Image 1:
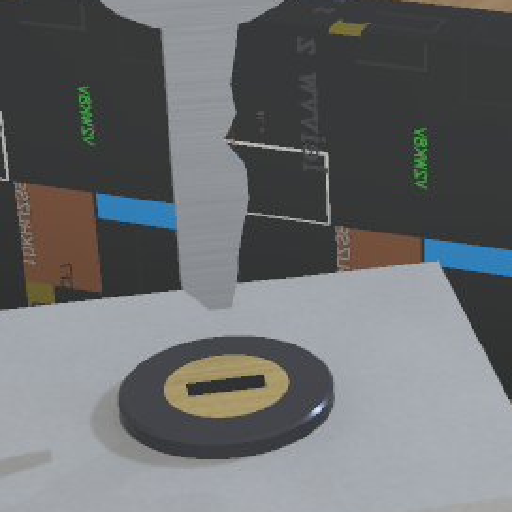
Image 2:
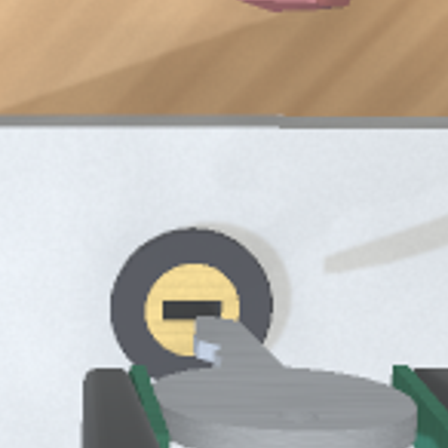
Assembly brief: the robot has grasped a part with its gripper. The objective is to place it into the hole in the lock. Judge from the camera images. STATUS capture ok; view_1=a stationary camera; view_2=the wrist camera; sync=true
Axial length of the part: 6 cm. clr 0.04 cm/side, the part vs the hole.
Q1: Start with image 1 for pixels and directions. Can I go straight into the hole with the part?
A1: Yes. It's lined up and straight, so guide it straight in.
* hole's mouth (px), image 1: (226, 385)
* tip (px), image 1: (219, 304)
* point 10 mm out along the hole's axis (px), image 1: (221, 307)
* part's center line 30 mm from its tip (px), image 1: (202, 50)
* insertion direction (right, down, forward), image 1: [-0.02, 0.90, 0.43]
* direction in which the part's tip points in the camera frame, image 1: [-0.02, 0.90, 0.43]
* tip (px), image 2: (205, 324)
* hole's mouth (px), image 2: (192, 310)
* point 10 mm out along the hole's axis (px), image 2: (203, 323)
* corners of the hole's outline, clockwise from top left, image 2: (163, 300), (222, 300), (221, 320), (162, 319)
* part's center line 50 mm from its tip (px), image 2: (286, 419)
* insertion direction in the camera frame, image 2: [0.01, -0.20, 0.98]
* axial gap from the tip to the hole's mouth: 0.010 m
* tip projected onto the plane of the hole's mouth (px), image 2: (193, 310)
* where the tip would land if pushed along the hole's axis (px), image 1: (224, 385)

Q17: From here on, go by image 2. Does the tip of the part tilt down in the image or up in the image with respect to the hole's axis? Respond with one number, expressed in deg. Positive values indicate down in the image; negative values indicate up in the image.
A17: 0

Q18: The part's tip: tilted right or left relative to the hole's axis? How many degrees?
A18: 0°
